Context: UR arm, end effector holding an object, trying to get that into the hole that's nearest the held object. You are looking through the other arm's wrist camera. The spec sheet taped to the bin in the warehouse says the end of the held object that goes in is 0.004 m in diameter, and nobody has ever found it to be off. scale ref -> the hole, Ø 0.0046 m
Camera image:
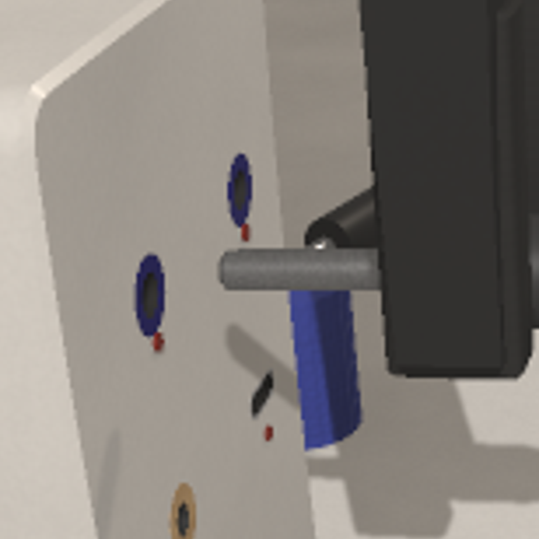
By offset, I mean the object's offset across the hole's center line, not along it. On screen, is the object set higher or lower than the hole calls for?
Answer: higher
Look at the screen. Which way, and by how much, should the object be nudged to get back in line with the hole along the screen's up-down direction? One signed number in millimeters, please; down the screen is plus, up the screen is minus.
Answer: +2.5 mm
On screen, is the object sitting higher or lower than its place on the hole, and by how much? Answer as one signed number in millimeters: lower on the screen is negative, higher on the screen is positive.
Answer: +2.5 mm
